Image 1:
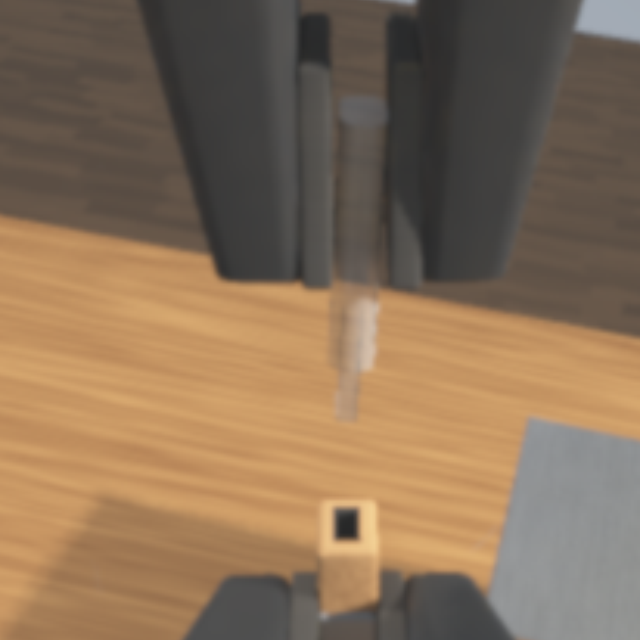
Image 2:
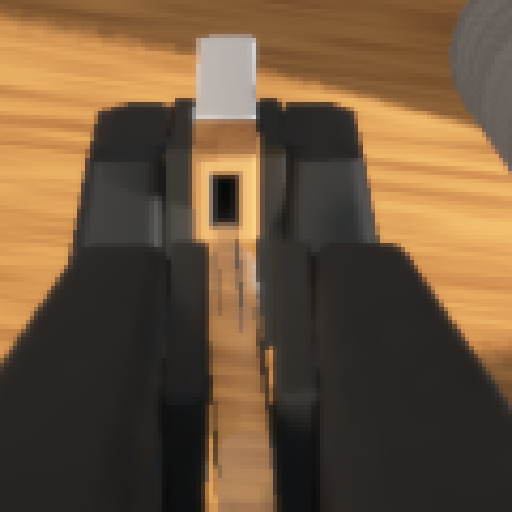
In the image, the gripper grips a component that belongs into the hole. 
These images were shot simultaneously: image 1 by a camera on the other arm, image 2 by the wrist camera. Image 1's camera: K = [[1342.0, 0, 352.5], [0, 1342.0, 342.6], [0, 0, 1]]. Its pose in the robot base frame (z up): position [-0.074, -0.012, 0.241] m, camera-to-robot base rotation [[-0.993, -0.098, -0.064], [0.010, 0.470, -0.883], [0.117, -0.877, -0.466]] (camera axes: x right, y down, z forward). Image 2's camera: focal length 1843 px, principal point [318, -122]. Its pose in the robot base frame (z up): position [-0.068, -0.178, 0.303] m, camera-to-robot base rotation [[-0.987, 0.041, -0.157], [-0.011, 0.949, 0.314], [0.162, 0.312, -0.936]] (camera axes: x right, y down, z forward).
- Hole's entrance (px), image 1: [346, 523]
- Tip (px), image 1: [346, 409]
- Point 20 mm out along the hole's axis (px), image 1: [345, 320]
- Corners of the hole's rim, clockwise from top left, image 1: [335, 508], [357, 508], [358, 539], [335, 540]
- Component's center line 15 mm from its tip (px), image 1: [356, 249]
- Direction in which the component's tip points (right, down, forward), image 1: [-0.05, 0.87, 0.50]
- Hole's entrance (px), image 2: [225, 200]
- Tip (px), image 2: [225, 244]
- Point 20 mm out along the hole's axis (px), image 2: [223, 341]
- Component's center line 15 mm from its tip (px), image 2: [236, 364]
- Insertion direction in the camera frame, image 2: [-0.04, -0.32, 0.95]
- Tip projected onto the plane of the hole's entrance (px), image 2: [226, 177]
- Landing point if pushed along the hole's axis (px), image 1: [347, 510]

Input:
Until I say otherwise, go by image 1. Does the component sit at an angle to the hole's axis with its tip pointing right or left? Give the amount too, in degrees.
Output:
3.3° left

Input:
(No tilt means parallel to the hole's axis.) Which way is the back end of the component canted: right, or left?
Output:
It's canted right.

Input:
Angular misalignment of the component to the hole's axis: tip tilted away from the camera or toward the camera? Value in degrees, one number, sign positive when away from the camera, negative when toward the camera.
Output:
1.2

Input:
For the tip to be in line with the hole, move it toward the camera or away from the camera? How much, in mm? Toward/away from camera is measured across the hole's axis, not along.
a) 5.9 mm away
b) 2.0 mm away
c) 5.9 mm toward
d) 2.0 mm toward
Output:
d

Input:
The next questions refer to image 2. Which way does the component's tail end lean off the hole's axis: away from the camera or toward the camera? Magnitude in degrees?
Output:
1.2° away
